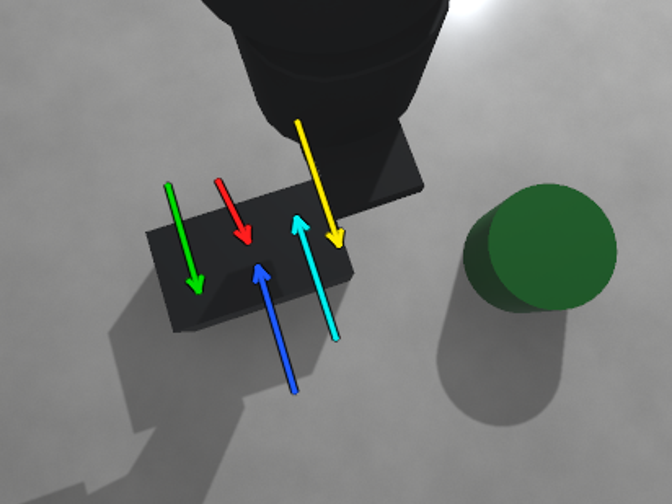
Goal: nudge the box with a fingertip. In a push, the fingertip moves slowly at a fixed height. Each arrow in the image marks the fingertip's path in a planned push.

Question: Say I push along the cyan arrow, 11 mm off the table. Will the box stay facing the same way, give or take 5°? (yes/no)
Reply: no
